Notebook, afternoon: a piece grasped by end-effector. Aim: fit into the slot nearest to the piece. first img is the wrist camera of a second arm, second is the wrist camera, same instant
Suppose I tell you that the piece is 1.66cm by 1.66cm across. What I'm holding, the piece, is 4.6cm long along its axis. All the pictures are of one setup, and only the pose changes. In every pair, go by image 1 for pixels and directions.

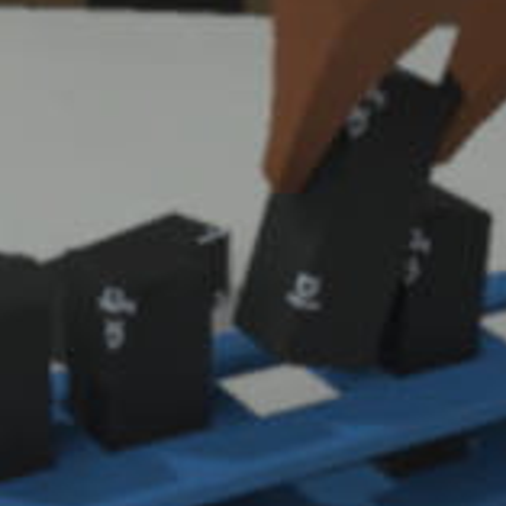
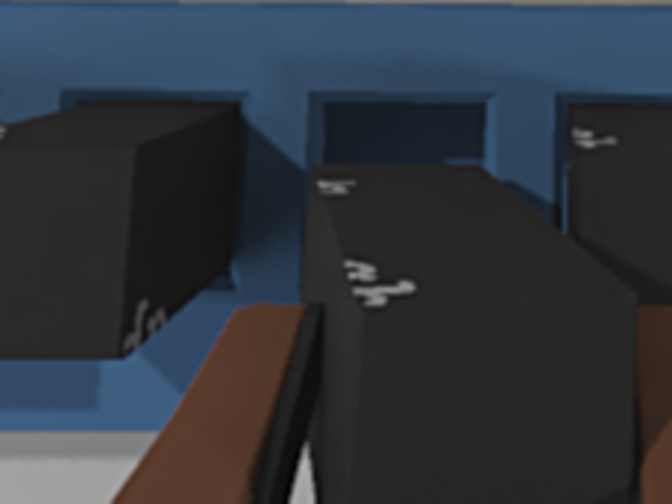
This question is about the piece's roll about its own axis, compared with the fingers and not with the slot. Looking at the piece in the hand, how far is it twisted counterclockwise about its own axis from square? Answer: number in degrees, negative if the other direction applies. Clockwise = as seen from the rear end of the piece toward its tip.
-2

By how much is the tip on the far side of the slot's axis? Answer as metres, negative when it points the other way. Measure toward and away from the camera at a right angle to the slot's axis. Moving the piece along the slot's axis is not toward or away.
-0.0036

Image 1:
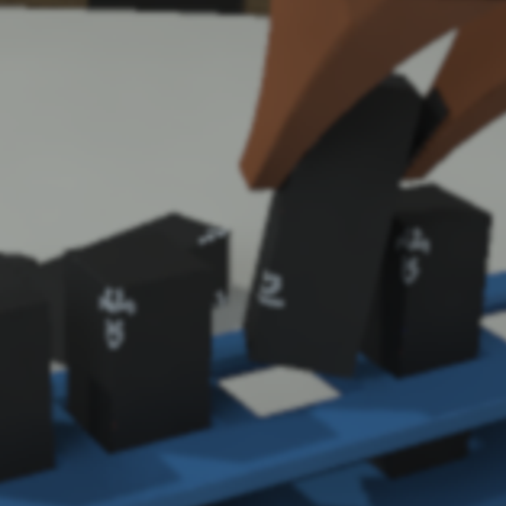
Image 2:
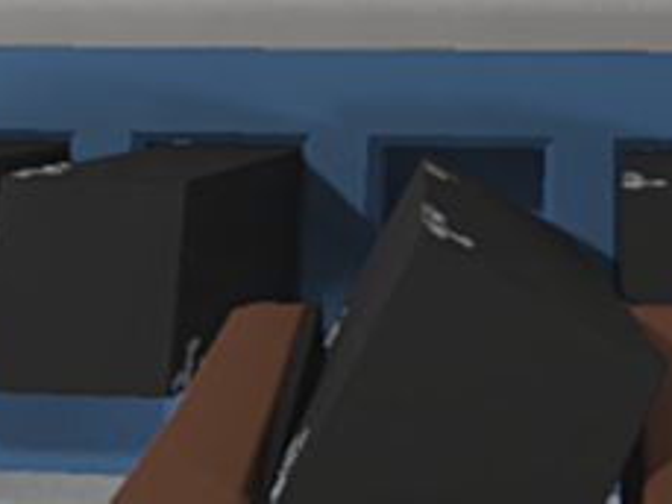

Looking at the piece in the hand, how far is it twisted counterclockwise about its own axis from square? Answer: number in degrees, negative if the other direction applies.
-28

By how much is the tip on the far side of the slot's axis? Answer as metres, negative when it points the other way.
-0.0015

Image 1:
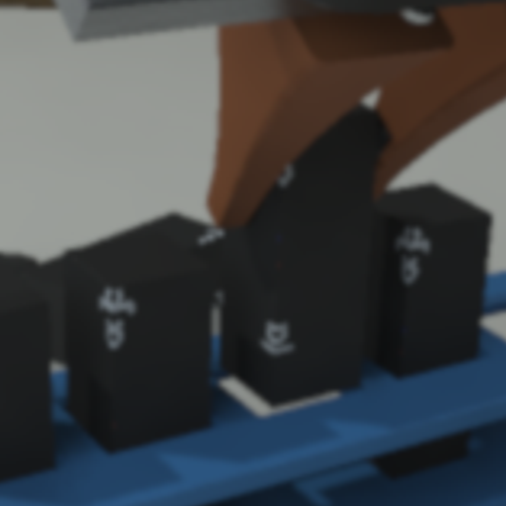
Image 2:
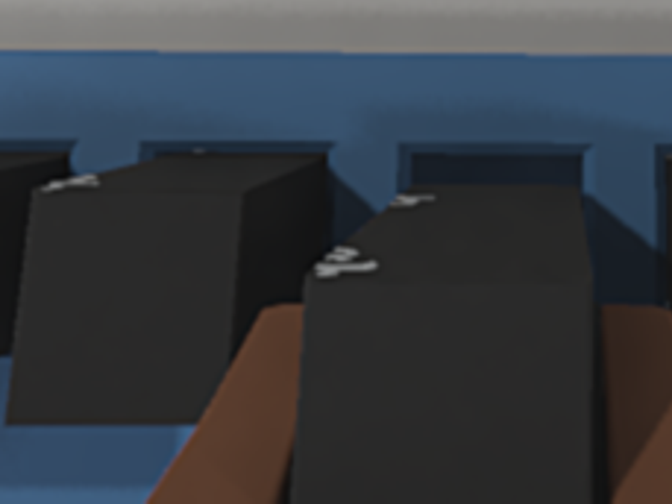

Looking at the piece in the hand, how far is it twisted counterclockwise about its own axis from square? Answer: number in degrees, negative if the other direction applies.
0

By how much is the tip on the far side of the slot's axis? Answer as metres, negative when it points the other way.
-0.0019

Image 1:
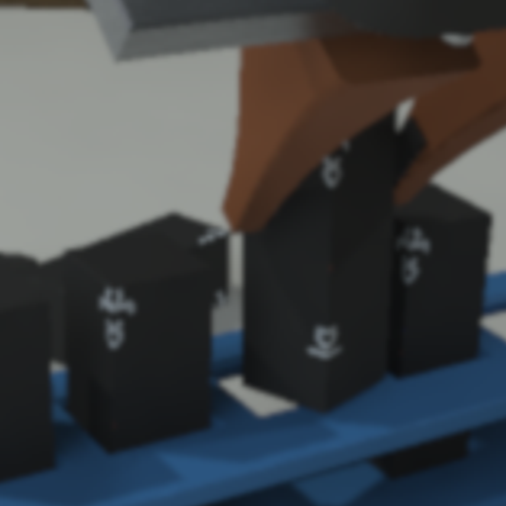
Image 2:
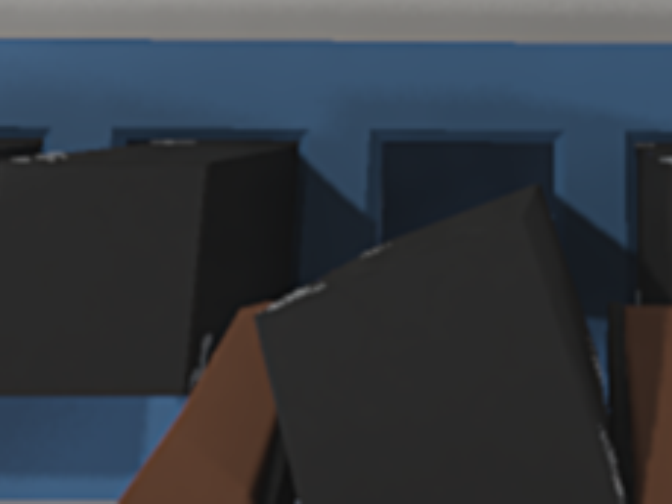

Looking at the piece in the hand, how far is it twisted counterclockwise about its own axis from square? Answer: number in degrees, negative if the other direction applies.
21

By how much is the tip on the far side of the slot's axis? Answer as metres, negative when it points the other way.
-0.0032
